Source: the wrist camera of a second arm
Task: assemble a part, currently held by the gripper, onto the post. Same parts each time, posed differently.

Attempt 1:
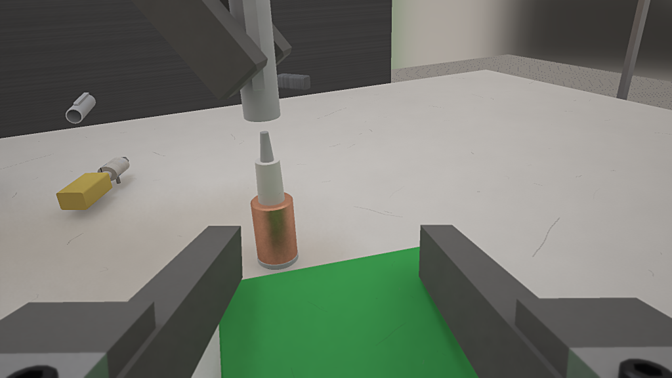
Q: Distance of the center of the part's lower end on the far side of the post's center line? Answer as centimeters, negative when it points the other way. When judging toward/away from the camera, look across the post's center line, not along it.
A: 0.00
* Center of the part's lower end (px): (262, 116)
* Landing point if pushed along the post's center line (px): (264, 132)
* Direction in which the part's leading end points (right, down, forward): [0.04, 0.90, 0.43]

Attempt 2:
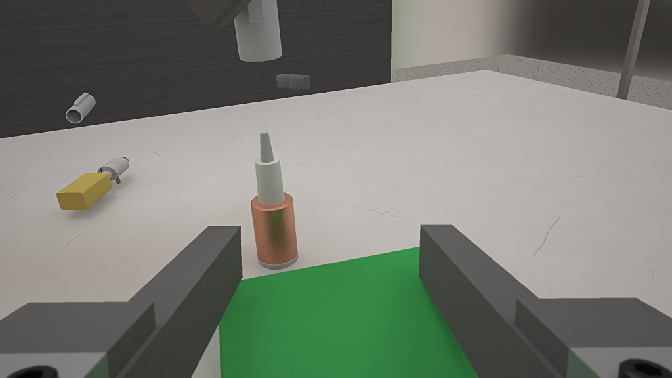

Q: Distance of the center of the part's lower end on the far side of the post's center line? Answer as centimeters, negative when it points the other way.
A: -1.37
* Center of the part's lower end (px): (261, 57)
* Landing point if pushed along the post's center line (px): (270, 143)
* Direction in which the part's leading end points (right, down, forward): [0.05, 0.88, 0.47]

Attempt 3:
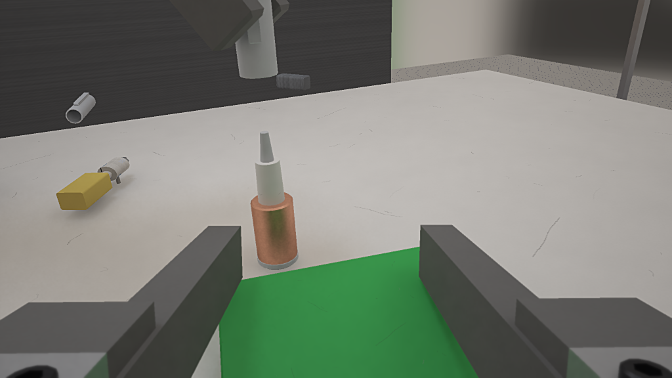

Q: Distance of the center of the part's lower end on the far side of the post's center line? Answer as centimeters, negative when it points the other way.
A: 0.01
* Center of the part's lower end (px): (259, 74)
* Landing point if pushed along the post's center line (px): (265, 132)
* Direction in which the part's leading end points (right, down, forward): [0.04, 0.90, 0.43]

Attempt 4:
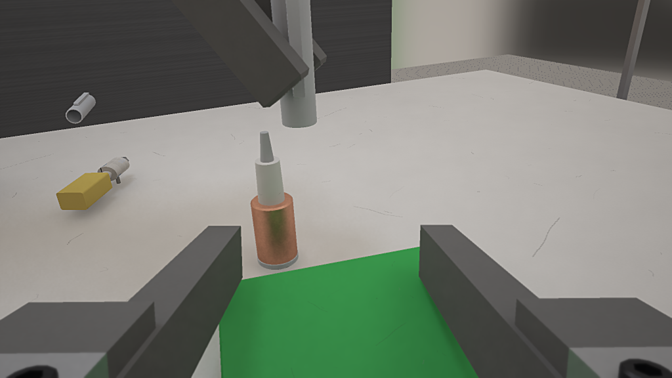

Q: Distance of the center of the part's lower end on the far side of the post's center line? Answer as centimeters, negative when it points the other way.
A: 0.47
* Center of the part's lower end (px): (299, 122)
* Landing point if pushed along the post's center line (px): (299, 125)
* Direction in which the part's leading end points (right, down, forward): [0.04, 0.90, 0.43]

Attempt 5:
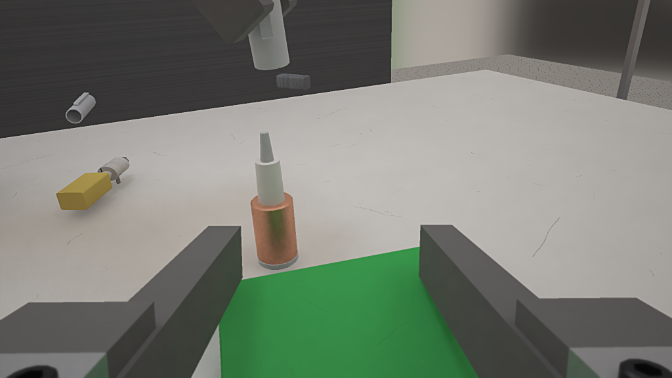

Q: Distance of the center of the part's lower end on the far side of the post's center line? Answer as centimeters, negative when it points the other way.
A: 1.37
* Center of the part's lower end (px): (272, 64)
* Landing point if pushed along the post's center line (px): (277, 120)
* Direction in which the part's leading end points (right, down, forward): [0.10, 0.85, 0.52]

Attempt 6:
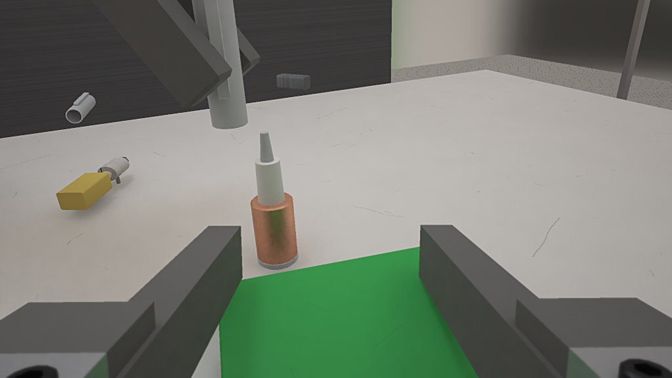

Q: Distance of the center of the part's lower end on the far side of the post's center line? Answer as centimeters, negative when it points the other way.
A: 0.63
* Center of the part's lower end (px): (230, 124)
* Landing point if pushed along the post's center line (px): (231, 130)
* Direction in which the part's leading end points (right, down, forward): [0.04, 0.90, 0.43]

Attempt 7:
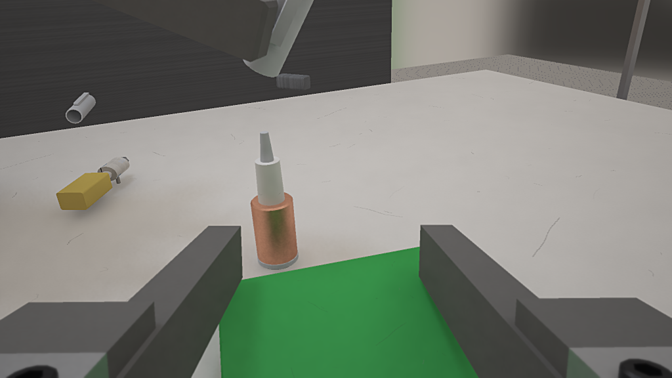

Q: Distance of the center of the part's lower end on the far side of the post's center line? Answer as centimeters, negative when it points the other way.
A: -0.07
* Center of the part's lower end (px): (260, 66)
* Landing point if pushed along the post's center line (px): (267, 132)
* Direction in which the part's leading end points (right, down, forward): [-0.47, 0.74, 0.49]

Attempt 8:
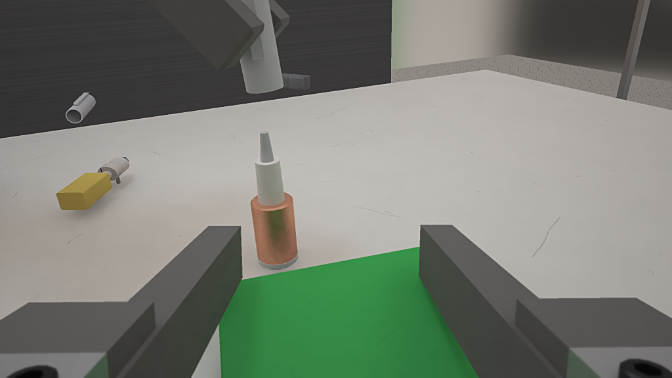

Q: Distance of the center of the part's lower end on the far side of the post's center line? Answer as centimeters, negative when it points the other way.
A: 0.05
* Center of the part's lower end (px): (265, 89)
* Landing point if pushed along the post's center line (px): (269, 131)
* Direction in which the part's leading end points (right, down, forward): [0.13, 0.90, 0.41]
